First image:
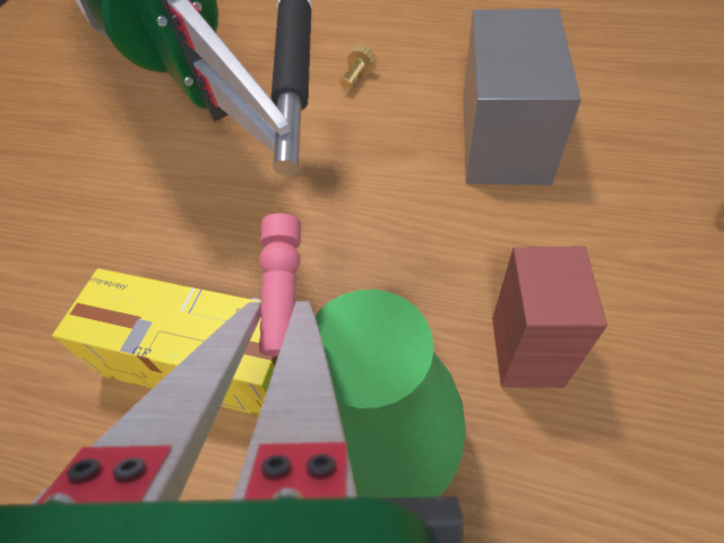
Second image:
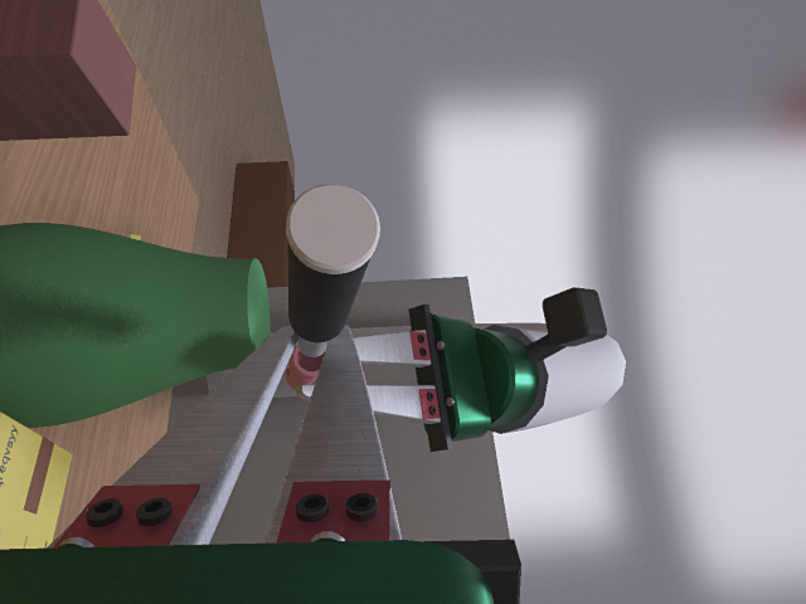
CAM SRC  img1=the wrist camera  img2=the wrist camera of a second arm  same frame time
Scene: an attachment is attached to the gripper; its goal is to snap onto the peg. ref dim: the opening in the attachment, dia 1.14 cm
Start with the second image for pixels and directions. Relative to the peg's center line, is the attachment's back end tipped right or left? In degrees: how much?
5° left
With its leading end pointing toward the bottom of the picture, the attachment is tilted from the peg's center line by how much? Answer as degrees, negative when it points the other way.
0
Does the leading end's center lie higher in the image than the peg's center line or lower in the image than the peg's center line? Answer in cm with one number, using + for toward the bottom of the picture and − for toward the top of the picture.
0.0
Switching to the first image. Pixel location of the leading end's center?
(281, 221)
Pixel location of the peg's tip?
(285, 168)
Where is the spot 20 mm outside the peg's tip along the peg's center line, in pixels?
(283, 209)
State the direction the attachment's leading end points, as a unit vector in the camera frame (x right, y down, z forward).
[-0.02, -0.93, 0.36]
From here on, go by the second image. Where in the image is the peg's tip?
(312, 342)
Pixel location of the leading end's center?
(311, 357)
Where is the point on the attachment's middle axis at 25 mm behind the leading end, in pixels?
(304, 368)
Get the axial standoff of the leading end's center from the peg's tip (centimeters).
2.6
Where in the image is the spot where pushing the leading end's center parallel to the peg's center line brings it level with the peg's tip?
(314, 343)
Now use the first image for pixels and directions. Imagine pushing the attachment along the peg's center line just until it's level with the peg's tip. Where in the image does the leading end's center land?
(284, 167)
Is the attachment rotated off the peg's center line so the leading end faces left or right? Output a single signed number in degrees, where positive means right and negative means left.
-1
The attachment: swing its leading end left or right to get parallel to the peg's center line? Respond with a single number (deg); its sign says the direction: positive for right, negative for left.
1
